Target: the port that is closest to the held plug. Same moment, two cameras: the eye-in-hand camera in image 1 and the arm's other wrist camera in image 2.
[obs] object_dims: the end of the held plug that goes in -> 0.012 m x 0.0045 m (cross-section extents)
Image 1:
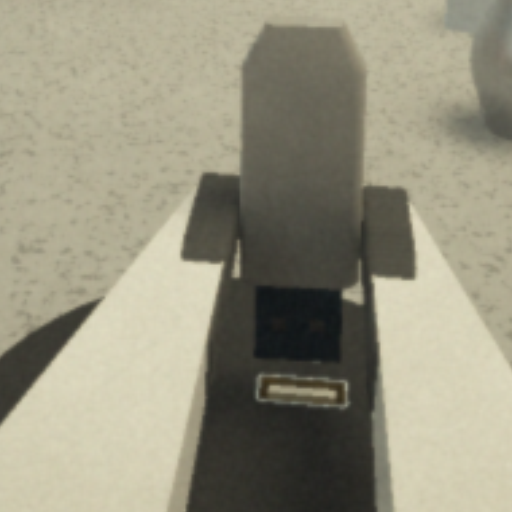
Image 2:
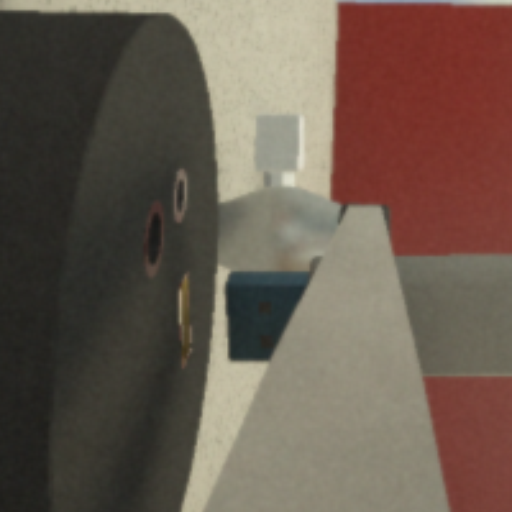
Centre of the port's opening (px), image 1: [302, 390]
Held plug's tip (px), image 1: [297, 351]
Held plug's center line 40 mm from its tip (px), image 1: [304, 80]
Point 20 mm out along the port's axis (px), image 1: [310, 263]
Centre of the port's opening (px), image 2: [184, 320]
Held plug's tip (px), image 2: [228, 316]
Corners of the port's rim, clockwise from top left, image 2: [187, 273], [189, 348], [182, 367], [179, 289]
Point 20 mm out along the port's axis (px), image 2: [321, 324]
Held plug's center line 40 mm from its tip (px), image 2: [507, 314]
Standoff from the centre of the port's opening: 7 mm
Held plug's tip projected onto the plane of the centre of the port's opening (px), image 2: [184, 315]
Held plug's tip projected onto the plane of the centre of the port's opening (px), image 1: [295, 392]
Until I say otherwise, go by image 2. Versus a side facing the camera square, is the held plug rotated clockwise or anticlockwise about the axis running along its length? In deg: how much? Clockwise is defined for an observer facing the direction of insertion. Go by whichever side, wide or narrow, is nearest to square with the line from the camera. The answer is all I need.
Anticlockwise, 30°
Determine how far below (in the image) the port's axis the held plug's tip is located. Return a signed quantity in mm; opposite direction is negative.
-1
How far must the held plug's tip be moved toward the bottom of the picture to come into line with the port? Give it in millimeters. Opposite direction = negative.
+1
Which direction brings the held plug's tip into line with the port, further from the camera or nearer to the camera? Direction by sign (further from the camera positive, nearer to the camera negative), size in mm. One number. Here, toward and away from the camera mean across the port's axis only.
+1
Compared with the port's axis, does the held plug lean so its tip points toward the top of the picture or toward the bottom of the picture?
Down
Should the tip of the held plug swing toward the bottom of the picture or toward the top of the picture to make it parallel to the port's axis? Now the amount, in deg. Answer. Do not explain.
Up, 2°
